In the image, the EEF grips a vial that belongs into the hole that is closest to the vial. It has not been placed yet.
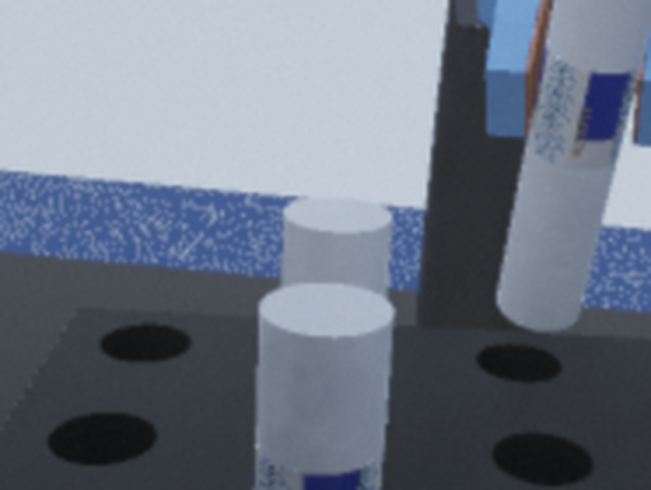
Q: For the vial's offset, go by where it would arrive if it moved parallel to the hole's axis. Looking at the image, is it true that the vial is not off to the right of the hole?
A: No
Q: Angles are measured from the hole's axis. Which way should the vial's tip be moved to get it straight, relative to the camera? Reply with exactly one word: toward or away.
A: toward
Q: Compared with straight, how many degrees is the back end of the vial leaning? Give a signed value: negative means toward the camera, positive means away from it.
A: -15°
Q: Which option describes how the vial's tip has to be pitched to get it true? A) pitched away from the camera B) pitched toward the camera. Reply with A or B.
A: B
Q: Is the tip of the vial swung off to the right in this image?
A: No.
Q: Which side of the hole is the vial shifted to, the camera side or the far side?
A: The far side, 5 mm.
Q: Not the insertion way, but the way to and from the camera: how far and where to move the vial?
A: 5 mm closer to the camera
